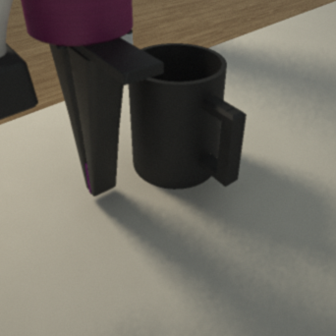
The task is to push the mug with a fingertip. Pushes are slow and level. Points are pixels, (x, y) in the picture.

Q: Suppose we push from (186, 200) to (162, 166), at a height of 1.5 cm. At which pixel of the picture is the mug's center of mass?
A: (181, 124)

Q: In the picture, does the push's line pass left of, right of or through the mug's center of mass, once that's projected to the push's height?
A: Left of it

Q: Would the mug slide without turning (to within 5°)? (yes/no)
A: no
